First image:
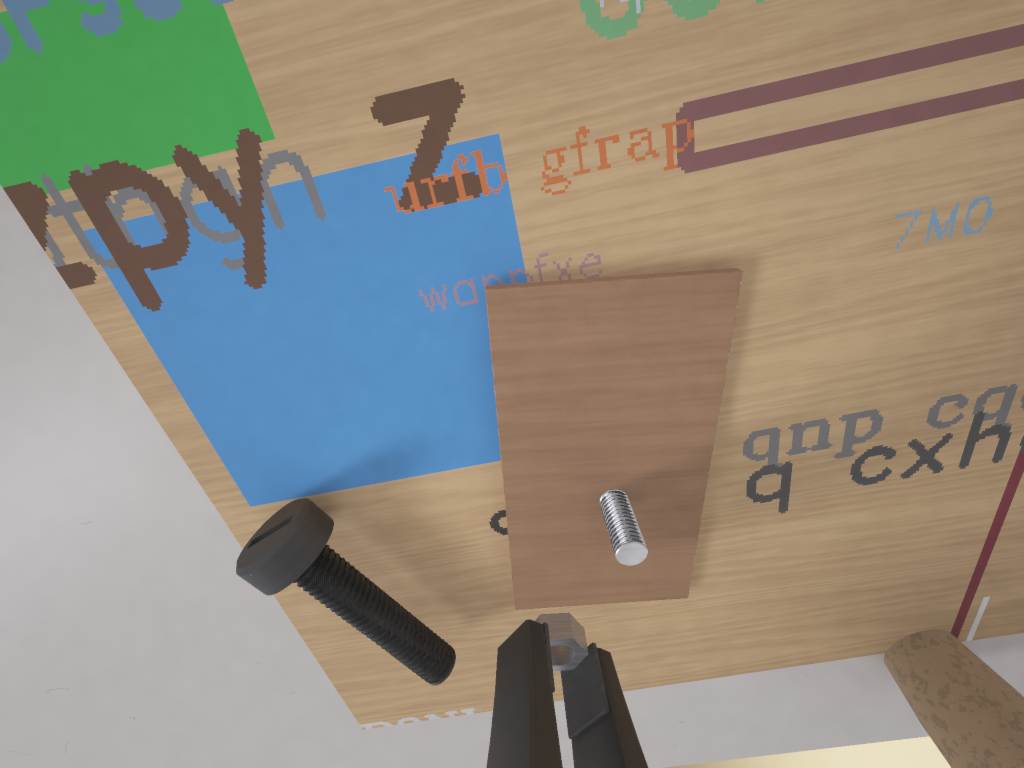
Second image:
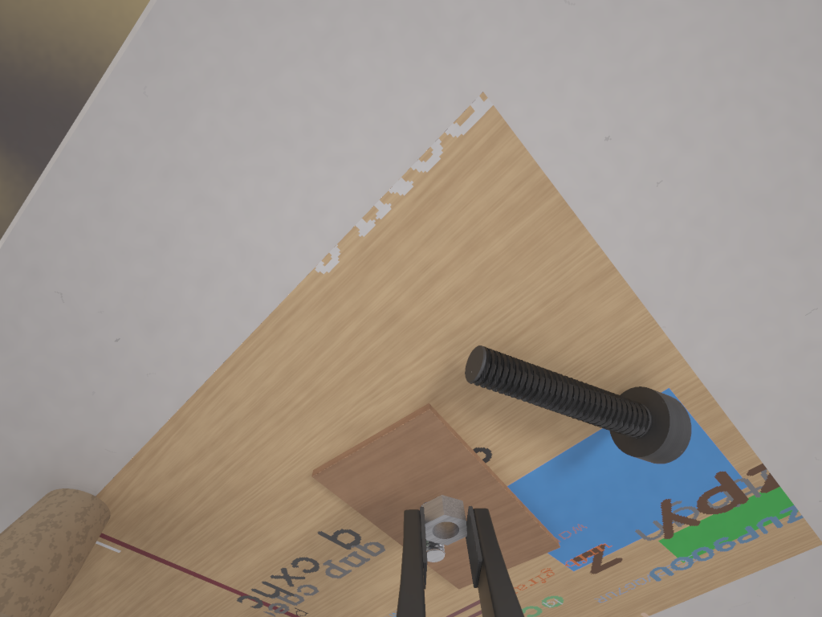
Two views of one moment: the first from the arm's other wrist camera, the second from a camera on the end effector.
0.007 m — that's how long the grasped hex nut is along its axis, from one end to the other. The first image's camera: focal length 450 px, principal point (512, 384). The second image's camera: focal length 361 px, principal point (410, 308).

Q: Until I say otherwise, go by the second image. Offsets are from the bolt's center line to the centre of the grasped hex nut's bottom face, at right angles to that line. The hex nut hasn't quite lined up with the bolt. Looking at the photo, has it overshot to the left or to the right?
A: It has overshot to the right.
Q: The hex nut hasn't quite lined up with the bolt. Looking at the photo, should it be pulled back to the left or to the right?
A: It should be pulled back to the left.
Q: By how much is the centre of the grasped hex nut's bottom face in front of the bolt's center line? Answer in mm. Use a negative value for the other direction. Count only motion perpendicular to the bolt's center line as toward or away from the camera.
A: 29.0
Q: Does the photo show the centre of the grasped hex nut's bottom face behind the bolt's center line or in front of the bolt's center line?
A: In front
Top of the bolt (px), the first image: (631, 554)
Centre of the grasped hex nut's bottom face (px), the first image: (555, 628)
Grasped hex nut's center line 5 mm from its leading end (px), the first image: (557, 648)
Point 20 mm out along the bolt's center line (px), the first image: (658, 635)
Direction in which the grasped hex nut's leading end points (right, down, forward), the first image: [-0.02, -0.47, 0.88]
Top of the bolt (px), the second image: (434, 556)
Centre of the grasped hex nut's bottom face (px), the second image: (443, 509)
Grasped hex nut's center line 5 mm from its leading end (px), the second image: (445, 524)
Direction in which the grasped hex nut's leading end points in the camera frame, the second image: [-0.03, -0.43, 0.90]
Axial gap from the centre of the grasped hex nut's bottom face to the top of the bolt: 1.9 mm
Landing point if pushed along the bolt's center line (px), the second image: (442, 504)
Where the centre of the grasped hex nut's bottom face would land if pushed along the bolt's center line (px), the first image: (554, 621)
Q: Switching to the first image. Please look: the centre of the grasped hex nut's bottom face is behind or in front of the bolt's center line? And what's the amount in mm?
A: 19.2 mm behind
